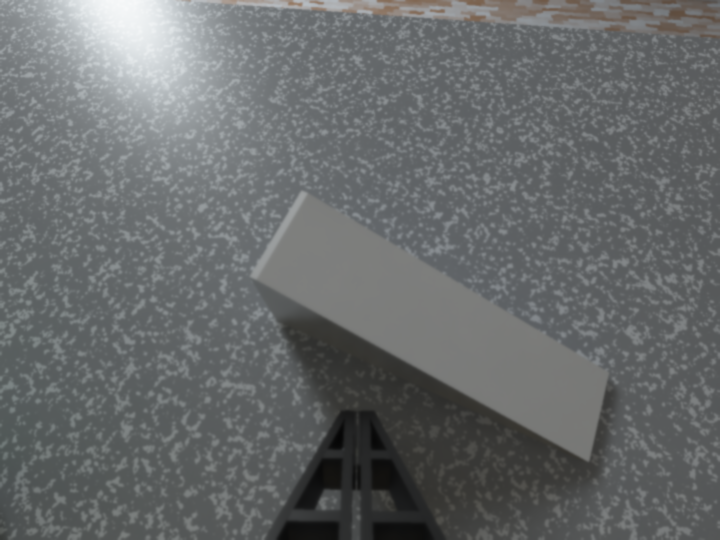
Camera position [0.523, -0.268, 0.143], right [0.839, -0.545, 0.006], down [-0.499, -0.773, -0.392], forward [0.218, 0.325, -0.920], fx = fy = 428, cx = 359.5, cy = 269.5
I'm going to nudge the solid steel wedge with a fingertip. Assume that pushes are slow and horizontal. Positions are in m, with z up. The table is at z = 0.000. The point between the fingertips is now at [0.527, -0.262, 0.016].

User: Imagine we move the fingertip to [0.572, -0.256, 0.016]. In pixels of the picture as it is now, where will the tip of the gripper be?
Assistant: [469, 320]

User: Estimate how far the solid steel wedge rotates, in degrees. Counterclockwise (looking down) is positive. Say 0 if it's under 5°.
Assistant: 30

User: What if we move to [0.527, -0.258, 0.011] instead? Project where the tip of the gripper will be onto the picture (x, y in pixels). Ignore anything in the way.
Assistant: [350, 412]
